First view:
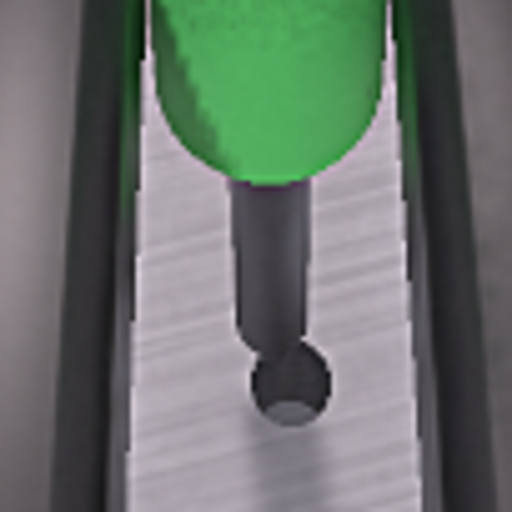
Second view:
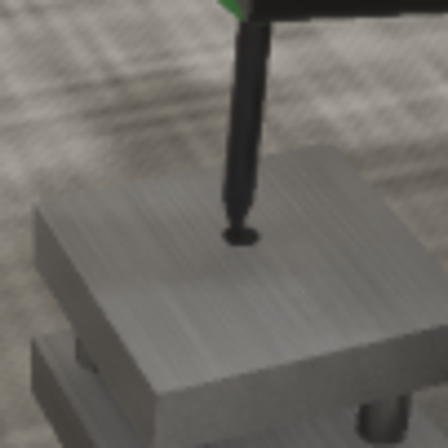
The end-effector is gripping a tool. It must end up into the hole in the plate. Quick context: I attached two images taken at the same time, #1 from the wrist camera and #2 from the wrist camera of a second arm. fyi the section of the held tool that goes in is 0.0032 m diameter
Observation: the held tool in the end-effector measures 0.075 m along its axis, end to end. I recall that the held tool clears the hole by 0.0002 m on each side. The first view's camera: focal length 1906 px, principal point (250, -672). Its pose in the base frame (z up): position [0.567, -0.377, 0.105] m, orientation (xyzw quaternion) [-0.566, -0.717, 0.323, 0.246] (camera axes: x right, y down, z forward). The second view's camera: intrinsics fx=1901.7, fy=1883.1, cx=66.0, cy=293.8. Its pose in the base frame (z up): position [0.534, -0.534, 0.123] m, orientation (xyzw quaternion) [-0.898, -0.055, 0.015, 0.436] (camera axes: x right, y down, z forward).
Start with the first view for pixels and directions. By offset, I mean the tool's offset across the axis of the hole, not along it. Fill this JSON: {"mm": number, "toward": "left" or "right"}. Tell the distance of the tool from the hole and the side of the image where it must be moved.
{"mm": 0.8, "toward": "right"}

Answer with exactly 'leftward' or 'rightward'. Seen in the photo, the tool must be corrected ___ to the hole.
rightward

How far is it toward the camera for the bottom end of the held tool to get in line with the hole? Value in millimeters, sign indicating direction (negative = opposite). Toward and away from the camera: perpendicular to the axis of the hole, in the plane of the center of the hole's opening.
+0.8

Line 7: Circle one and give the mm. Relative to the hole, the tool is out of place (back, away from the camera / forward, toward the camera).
Back, away from the camera, 0.8 mm
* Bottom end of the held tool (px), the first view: (272, 359)
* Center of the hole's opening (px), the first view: (291, 382)
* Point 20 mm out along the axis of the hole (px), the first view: (292, 185)
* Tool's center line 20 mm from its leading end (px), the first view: (270, 158)
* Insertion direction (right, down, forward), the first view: [0.01, 0.74, 0.67]
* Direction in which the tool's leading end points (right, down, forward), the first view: [0.01, 0.74, 0.67]
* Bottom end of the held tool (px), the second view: (234, 237)
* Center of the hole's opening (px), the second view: (240, 235)
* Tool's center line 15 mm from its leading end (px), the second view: (247, 107)
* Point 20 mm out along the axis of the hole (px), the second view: (257, 60)
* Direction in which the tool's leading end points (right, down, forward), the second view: [-0.02, 0.79, 0.62]
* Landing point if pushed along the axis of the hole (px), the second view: (234, 241)
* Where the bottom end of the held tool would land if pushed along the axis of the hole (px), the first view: (272, 363)
